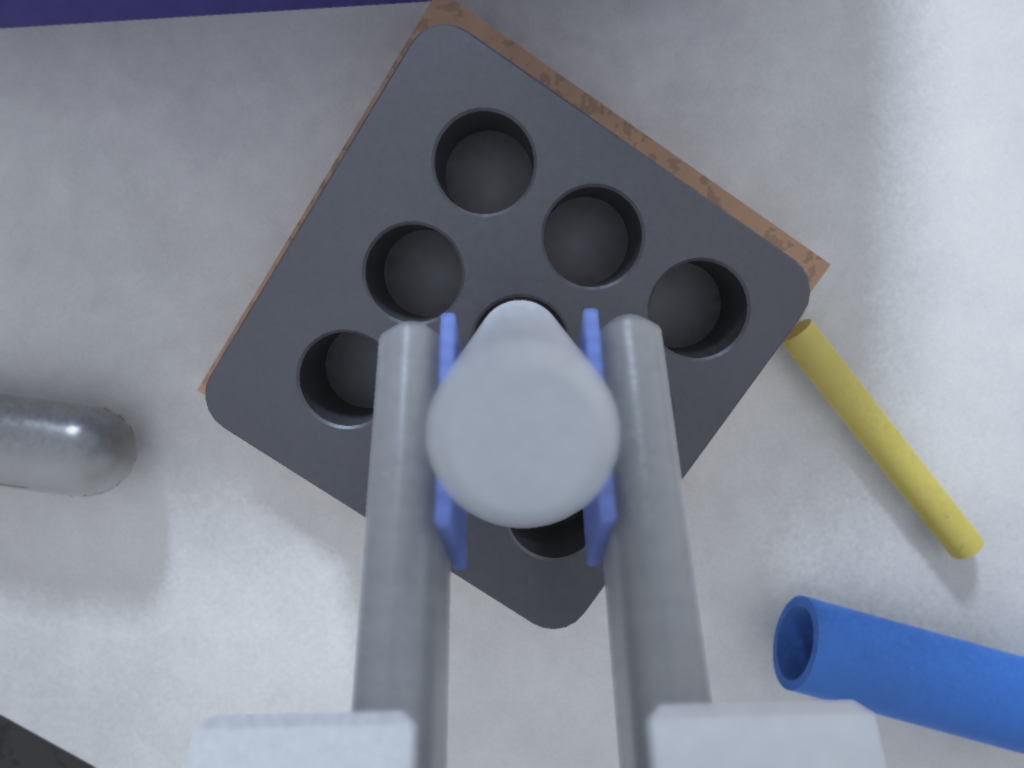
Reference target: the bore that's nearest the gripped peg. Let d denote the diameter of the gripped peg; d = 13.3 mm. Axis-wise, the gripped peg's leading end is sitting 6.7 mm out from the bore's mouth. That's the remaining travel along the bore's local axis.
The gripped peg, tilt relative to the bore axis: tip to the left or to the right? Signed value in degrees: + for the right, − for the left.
0
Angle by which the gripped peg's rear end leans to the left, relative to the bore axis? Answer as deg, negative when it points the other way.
0
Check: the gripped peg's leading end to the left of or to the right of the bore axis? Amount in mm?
0.0 mm
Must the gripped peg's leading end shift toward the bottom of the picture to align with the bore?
Yes
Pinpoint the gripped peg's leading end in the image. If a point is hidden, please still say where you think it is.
(520, 341)
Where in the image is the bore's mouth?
(520, 345)
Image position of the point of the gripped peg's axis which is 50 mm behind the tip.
(521, 394)
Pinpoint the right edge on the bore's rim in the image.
(568, 345)
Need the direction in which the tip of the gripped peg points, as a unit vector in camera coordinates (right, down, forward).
[0.01, -0.16, 0.99]
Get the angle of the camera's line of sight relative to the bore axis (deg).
6°
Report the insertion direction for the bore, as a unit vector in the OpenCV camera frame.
[0.02, -0.15, 0.99]
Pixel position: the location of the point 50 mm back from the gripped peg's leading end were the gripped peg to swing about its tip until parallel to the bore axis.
(516, 394)
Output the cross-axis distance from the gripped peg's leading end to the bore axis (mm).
1.3 mm
